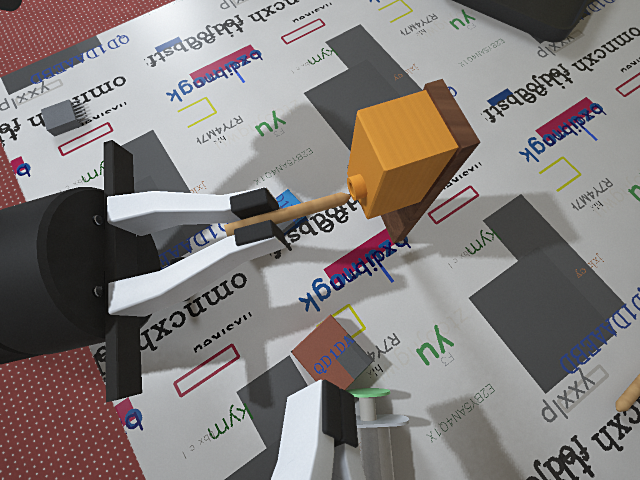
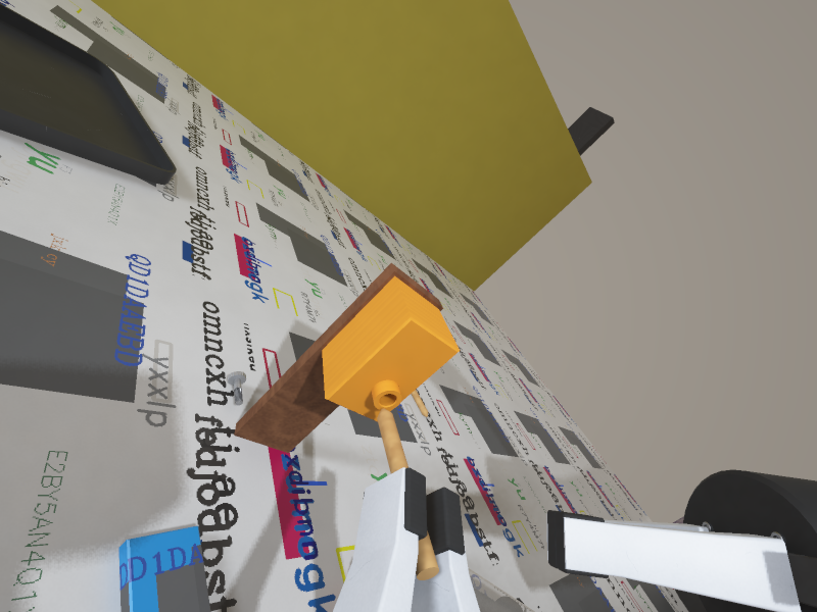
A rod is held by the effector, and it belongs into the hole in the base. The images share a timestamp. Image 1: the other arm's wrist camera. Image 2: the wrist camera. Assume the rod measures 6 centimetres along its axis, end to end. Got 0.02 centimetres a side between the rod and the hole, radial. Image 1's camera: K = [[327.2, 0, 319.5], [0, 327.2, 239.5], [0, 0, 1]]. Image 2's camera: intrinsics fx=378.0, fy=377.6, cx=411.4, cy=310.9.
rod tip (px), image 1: [349, 196]
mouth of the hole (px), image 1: [351, 189]
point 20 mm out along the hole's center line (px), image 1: [311, 202]
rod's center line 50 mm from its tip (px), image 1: [248, 225]
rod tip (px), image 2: [383, 410]
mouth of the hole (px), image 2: [388, 400]
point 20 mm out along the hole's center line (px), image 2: [398, 443]
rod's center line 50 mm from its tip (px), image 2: [417, 535]
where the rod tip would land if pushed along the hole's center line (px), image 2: [382, 408]
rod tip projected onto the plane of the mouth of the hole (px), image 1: [351, 195]

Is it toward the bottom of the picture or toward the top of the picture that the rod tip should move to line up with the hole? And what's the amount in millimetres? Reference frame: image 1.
up, 3.0 mm

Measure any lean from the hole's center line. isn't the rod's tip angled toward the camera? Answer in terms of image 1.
no

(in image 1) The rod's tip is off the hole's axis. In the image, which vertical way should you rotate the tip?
Up

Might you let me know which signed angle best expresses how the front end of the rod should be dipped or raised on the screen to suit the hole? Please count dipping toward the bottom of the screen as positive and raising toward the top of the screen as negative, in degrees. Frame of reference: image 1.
-2°

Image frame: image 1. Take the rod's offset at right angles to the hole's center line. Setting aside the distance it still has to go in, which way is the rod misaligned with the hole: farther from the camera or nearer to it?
Farther

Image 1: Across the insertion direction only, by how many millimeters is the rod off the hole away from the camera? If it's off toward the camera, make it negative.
+3.6 mm

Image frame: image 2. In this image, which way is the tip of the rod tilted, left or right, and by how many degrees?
Left, 2 degrees

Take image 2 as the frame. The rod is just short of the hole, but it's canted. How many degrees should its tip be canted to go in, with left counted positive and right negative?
-2°
